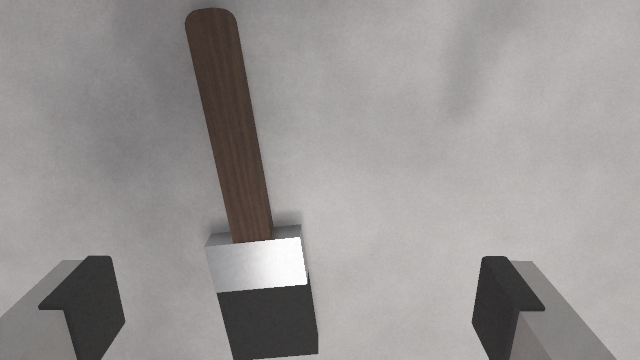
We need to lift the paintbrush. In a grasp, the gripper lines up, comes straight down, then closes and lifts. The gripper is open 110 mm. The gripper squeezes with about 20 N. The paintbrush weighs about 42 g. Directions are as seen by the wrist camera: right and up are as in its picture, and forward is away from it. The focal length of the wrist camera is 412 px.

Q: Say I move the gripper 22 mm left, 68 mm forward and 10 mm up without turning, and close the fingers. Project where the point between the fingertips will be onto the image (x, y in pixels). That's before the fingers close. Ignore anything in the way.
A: (258, 230)

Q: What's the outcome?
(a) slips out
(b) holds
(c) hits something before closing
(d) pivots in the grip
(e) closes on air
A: b
